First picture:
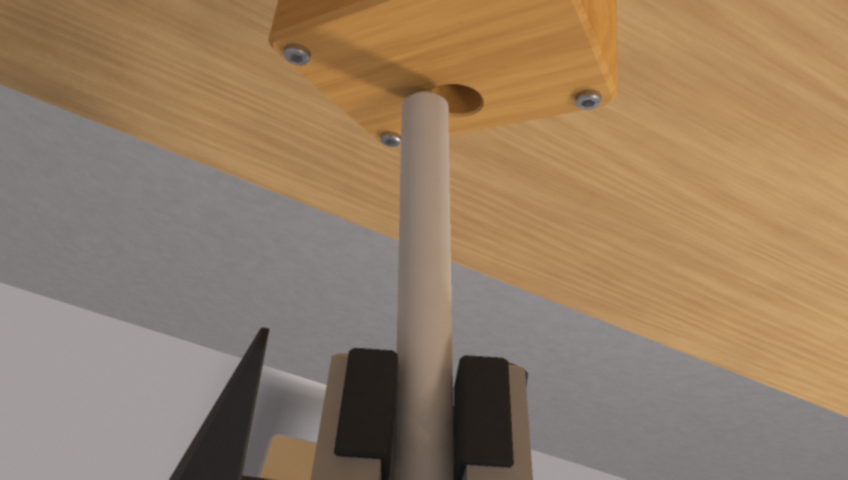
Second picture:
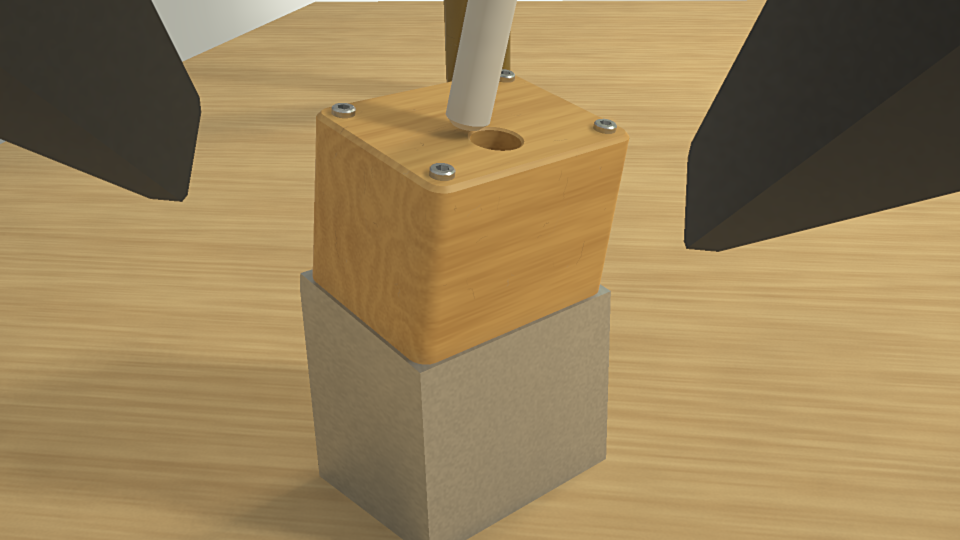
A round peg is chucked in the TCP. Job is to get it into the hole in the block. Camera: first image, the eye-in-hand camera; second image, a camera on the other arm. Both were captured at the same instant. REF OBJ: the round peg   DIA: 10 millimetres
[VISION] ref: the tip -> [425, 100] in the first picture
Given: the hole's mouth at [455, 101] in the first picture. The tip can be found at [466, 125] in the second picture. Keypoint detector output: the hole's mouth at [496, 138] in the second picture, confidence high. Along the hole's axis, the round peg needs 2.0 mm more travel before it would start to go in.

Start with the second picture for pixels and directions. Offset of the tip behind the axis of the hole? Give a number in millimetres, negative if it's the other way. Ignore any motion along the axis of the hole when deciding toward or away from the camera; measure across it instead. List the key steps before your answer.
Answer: The second picture: tip at [466, 125], hole at [496, 138]
The first picture: tip at [425, 100], hole at [455, 101]
Let g be the gap along the axis, d the offset away from the second picture's camera, and s the offset to the right in the second picture
s ≈ -6.9 mm
In the second picture it looks 2.1 mm out along the axis: 0.92 g + 0.4 d + 0.01 s = 2.1
In the first picture it looks 0.5 mm out along the axis: 0.83 g - 0.54 d + 0.13 s = 0.5
Solving: g = 2.1 mm, d = 0.6 mm
=> 0.6
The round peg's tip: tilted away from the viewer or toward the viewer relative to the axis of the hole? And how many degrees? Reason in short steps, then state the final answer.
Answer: If it were straight, the round peg would be seen about 67° from end-on
It's seen about 71° from end-on
Its tail end leans 71 - 67 = 4° away from the viewer, so its tip points toward the viewer
=> Toward, 4°
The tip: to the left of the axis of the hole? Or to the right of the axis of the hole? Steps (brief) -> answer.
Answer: Tip at [466, 125], hole at [496, 138]
Gap along the axis ≈ 2.0 mm
Pushed straight in, it lands at [465, 133]
Its miss has a component of 31.0 px to the left
Scale that way ≈ 4.51 px/mm
Offset = 31.0 / 4.51 = 6.9 mm
=> Left
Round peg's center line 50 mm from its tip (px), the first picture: [424, 329]
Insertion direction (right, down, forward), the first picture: [0.11, -0.94, 0.34]
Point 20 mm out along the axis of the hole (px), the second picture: [506, 51]
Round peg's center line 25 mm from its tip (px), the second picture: [489, 13]
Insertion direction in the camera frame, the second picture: [-0.11, 0.85, 0.52]
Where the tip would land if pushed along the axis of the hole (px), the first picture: [426, 92]
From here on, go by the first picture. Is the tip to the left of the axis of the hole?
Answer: Yes
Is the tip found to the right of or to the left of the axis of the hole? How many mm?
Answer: Left, 6.6 mm
